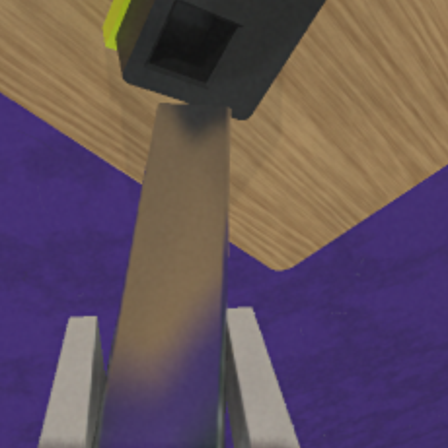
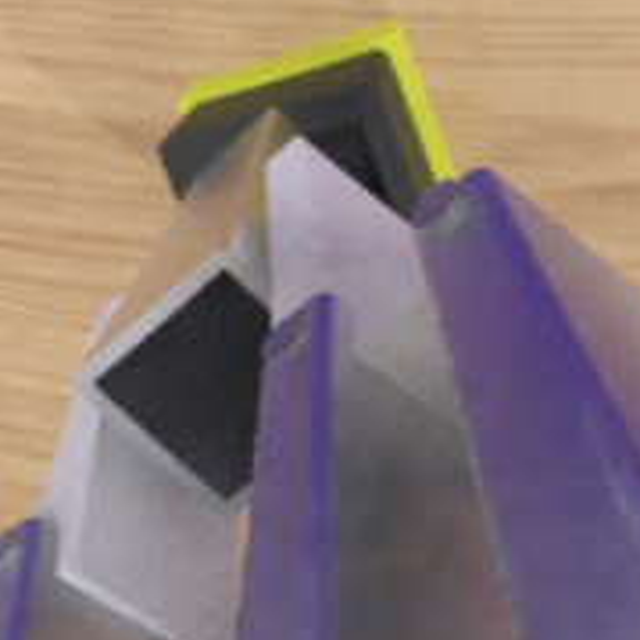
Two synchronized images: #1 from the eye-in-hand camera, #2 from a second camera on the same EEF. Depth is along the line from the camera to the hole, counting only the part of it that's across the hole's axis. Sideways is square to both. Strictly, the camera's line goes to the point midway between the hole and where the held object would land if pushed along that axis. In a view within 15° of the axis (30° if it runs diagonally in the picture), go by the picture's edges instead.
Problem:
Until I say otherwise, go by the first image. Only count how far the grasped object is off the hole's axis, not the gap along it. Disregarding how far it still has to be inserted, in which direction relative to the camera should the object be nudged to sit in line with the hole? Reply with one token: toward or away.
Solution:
toward
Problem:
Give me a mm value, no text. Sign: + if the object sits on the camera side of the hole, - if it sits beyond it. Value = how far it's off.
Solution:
-9.4
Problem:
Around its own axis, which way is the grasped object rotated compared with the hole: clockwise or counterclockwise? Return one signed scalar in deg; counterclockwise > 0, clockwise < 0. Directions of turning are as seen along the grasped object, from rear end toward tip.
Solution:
26
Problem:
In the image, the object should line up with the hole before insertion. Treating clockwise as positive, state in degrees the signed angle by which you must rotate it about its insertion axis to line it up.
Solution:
+26°
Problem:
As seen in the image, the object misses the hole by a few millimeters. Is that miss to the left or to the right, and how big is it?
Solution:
To the left, 8.8 mm
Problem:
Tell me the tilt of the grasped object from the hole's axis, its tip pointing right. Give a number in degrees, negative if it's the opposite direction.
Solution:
14
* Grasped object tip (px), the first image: [193, 134]
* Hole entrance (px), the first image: [193, 47]
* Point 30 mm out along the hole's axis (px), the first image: [215, 100]
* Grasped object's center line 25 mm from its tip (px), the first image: [186, 196]
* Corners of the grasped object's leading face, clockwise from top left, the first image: [156, 102], [231, 106], [226, 163], [158, 159]
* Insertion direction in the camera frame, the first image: [-0.17, -0.68, 0.71]
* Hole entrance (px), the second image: [324, 185]
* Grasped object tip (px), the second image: [272, 182]
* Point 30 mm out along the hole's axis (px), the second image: [297, 249]
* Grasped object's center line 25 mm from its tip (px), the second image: [265, 214]
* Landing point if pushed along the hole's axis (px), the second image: [301, 129]
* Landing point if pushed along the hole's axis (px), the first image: [176, 82]
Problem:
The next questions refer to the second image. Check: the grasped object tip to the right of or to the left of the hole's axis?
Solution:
Left
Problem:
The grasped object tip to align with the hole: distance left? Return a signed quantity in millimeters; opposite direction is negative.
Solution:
-8.9
